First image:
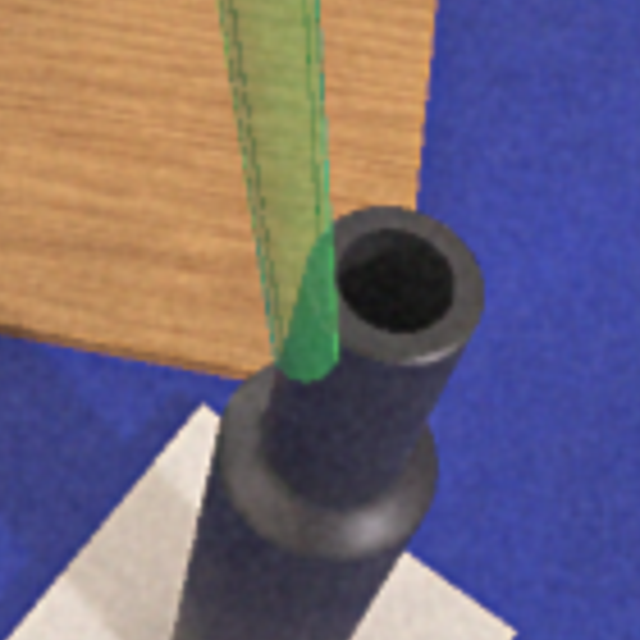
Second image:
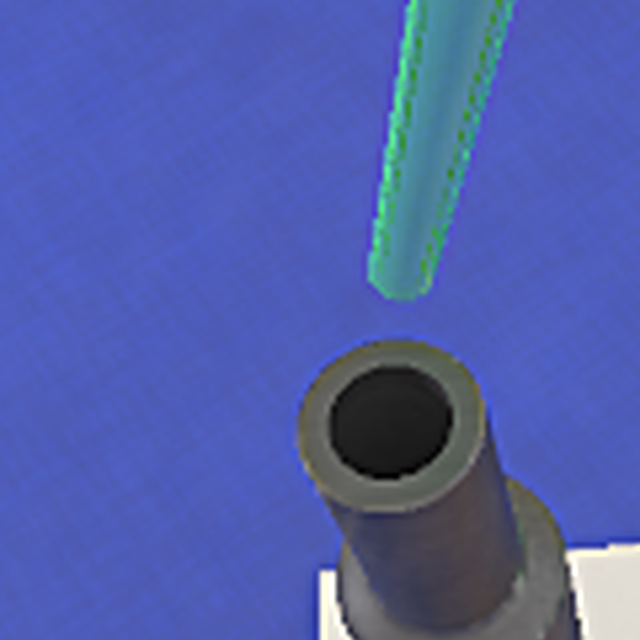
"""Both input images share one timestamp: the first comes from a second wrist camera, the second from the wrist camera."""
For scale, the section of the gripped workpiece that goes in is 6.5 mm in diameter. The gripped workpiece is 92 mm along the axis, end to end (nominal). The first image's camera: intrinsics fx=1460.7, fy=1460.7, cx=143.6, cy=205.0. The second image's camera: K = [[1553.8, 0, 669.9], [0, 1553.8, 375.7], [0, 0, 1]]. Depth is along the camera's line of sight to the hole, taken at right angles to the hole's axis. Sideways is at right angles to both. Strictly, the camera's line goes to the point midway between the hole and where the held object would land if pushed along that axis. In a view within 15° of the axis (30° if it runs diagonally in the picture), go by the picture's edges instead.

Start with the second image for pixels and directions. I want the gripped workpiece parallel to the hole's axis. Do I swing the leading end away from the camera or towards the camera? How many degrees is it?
towards, 6 deg
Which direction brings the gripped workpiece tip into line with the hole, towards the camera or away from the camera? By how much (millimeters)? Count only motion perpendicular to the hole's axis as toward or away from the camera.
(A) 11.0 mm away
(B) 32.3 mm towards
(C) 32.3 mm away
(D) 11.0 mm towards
D
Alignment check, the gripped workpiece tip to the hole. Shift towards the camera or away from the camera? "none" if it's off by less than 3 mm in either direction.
towards
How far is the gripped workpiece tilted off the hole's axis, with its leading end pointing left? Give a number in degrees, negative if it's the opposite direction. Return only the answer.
14
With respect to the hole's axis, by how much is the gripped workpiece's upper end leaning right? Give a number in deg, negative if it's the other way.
14
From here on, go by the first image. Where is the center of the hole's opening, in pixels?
x=396, y=280
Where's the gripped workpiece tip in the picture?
x=305, y=354
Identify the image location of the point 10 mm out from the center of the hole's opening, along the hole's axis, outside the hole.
x=420, y=219
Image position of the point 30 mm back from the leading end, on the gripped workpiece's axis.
x=277, y=82
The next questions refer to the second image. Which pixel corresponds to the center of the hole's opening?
x=390, y=421
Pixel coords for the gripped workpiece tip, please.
x=401, y=273
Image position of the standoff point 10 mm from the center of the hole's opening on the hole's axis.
x=368, y=368
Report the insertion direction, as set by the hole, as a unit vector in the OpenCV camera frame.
[0.00, 0.43, 0.90]
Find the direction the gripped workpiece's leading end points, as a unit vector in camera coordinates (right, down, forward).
[-0.25, 0.41, 0.87]
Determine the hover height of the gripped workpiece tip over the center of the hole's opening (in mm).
2.9 mm
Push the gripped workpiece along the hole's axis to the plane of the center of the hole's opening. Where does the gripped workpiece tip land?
x=407, y=289
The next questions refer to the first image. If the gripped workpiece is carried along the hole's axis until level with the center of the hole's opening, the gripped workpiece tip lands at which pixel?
x=300, y=369
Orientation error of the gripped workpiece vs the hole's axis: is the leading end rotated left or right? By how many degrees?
right, 14 deg
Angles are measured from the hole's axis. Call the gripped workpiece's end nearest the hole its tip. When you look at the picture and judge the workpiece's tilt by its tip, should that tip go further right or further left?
The tip should go further left.
